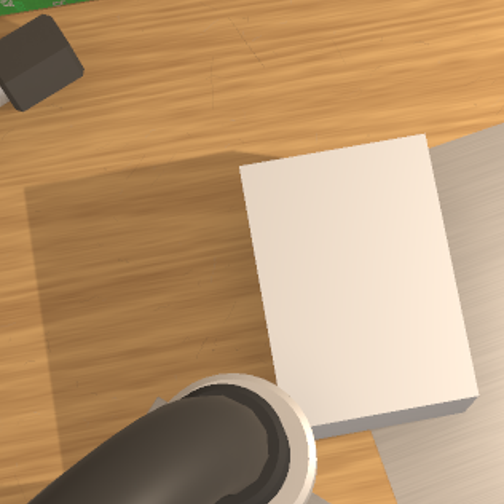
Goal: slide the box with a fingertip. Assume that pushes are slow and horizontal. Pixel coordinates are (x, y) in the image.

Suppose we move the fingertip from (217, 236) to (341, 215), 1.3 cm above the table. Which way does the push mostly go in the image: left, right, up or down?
right

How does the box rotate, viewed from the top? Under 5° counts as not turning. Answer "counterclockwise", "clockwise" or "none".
clockwise
